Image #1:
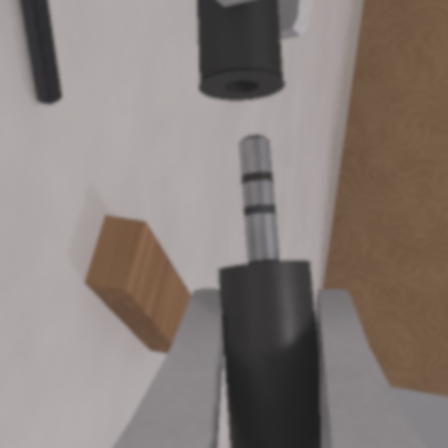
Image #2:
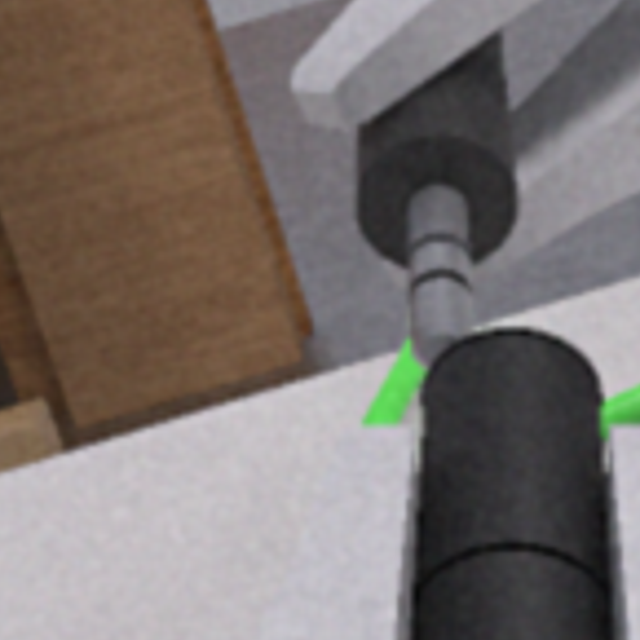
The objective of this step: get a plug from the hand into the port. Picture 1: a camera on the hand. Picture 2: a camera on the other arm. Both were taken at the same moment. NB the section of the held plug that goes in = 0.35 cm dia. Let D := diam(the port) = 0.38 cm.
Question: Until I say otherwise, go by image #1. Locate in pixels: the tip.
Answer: (253,137)

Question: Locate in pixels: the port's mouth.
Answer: (241,86)

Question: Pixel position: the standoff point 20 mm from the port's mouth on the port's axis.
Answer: (251,273)

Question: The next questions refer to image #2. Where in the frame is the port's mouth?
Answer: (511,401)

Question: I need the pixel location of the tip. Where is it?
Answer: (442,352)

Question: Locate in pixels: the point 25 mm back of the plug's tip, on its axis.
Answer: (433,111)

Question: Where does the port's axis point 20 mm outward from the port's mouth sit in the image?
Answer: (511,187)

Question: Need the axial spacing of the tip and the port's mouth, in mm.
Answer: 4.7 mm

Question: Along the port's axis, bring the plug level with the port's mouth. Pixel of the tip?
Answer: (439,409)

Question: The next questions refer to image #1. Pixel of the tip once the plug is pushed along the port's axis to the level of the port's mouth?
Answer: (251,96)

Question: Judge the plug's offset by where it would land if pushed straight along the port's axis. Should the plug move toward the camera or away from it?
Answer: toward

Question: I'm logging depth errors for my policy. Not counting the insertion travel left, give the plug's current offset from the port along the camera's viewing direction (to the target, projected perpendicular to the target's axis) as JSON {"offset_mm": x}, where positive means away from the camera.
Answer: {"offset_mm": 3.6}

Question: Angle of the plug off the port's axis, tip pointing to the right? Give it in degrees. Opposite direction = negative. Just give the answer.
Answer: -1

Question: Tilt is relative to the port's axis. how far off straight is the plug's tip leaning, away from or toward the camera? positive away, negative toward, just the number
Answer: -3°

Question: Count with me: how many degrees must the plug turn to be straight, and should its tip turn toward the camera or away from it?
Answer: 3 degrees, away from the camera.

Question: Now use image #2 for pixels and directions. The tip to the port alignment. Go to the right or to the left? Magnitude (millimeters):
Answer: right, 3.7 mm

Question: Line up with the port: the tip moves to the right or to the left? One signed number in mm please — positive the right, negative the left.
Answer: +3.7
